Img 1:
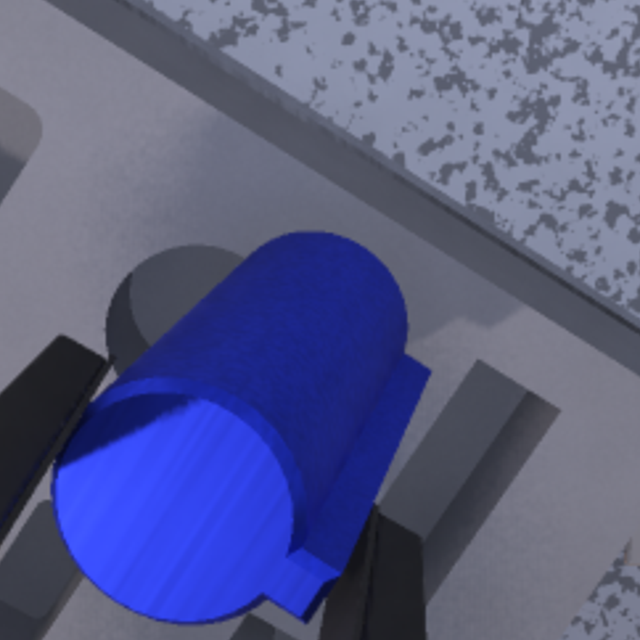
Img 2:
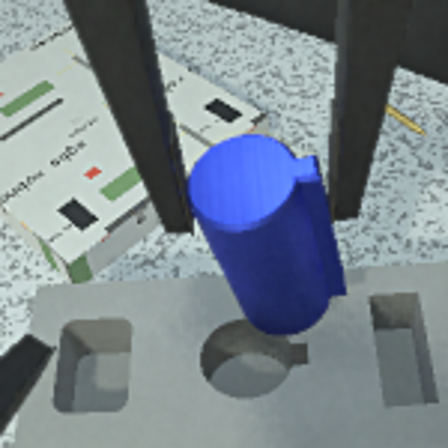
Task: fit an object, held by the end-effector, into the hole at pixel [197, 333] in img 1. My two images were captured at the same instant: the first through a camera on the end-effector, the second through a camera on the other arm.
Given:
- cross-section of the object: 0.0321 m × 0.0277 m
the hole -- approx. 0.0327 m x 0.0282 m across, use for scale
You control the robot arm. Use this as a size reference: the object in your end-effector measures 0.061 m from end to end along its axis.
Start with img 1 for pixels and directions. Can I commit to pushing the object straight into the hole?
Not yet. Tilt the object's tail end 11 degrees to the right and 5 degrees nearer to the camera, pivoting on its leading end. Shift the object 17 mm to the left and 10 mm further from the camera. Then guide it straight in.
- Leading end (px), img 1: [317, 319]
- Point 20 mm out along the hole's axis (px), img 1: [179, 376]
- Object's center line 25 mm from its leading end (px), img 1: [270, 380]
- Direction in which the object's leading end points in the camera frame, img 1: [0.13, -0.18, 0.98]
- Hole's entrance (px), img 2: [246, 357]
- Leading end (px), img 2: [286, 295]
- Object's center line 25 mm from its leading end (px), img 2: [270, 254]
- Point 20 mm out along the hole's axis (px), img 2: [241, 320]
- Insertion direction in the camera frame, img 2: [0.03, 0.64, 0.77]
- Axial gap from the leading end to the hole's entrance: 10 mm
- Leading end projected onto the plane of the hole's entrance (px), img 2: [287, 314]
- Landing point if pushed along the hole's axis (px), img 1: [320, 300]
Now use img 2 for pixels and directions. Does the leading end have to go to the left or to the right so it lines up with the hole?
Left
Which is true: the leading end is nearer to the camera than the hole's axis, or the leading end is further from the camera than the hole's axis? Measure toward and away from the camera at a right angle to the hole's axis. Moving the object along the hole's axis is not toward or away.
Further
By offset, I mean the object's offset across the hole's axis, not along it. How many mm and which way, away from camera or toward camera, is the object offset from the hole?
14 mm away from the camera.
